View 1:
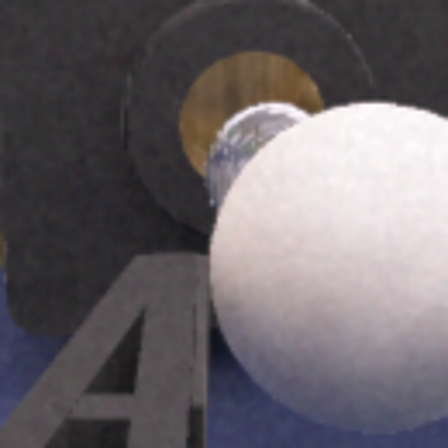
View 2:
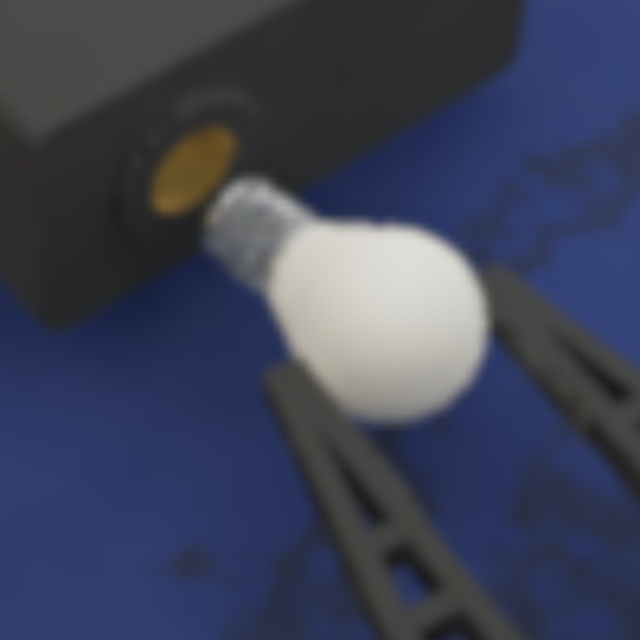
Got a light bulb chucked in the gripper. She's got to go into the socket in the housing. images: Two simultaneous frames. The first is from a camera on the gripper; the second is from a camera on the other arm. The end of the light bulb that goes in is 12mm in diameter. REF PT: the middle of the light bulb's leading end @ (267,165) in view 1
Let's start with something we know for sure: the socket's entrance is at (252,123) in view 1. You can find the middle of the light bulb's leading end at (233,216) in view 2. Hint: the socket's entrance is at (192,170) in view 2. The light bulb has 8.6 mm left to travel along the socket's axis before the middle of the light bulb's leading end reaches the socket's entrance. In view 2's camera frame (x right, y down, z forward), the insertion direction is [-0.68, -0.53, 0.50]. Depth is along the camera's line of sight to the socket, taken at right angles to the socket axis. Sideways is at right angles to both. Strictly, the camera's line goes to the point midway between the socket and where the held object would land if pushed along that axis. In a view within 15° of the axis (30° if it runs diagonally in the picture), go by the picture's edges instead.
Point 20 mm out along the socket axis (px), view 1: (288,189)
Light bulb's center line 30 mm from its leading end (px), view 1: (389,284)
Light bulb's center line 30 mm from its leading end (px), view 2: (407,339)
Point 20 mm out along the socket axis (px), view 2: (288,261)
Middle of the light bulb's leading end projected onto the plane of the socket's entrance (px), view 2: (192,177)
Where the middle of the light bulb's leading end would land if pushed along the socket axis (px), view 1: (252,137)
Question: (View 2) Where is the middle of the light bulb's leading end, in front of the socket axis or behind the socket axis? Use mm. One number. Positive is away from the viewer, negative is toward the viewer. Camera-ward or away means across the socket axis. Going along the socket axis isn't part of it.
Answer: 1.2
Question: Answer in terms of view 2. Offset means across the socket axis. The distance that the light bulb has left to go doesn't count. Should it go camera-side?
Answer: Yes.
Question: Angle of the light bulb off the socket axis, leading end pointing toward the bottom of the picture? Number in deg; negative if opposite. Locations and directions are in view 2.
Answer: 7
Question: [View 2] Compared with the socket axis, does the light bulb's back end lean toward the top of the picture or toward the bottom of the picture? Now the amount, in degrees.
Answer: Up, 7 degrees
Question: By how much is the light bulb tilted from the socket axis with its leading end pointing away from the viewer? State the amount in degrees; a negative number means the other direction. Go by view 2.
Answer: -4
